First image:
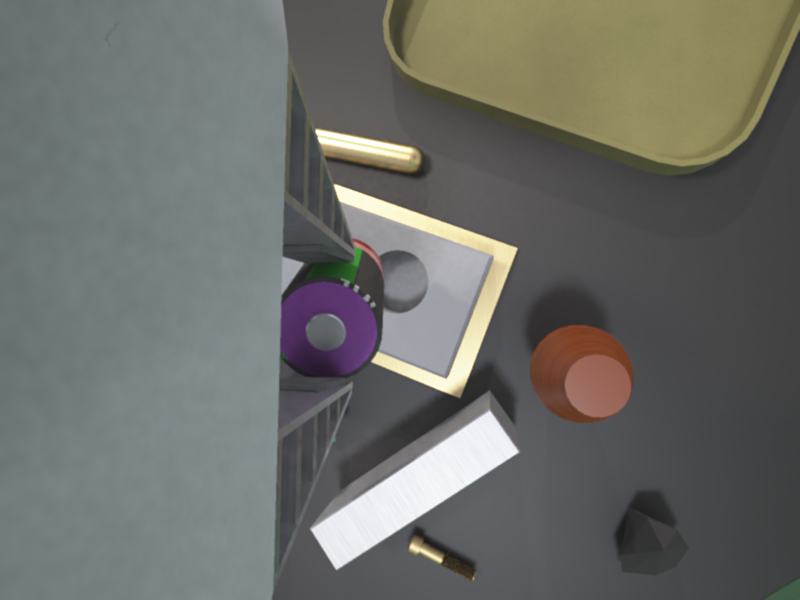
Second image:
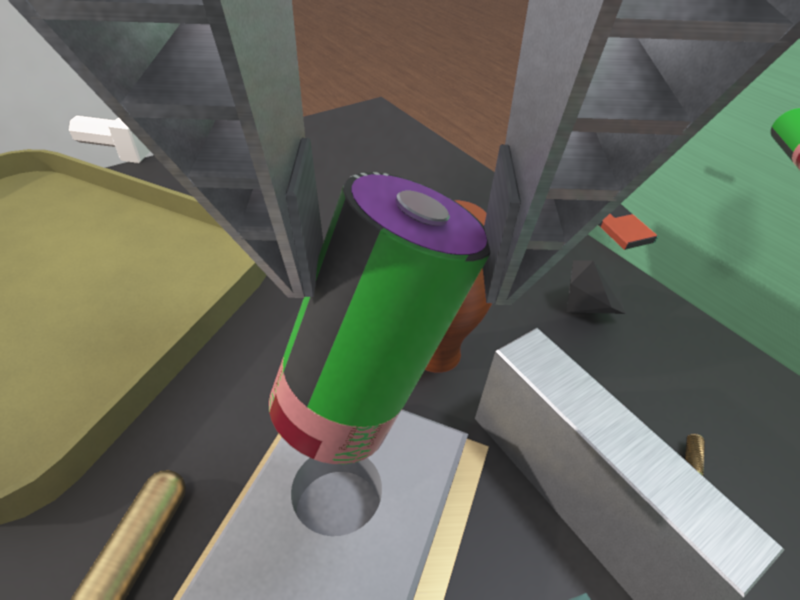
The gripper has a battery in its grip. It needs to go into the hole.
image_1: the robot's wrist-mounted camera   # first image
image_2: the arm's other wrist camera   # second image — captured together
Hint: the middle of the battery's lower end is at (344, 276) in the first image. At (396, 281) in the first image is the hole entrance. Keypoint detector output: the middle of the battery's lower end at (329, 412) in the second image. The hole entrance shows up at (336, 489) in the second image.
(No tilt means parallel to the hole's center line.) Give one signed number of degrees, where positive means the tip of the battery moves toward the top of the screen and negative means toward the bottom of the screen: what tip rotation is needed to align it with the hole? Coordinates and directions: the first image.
-18
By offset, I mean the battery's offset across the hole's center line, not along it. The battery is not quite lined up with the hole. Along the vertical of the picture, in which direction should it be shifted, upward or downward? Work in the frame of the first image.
Upward
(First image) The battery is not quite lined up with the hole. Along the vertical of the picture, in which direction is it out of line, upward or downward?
Downward
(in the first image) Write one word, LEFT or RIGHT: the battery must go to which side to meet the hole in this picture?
RIGHT
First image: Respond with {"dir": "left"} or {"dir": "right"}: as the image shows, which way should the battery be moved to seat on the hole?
{"dir": "right"}
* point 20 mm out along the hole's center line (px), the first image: (387, 279)
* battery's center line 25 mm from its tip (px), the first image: (337, 298)
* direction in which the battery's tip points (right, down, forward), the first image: [-0.02, -0.30, 0.95]
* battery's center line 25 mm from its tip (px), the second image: (368, 326)
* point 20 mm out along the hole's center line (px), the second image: (334, 457)
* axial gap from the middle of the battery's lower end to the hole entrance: 55 mm
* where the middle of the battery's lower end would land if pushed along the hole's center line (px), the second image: (337, 514)
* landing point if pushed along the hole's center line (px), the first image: (379, 284)
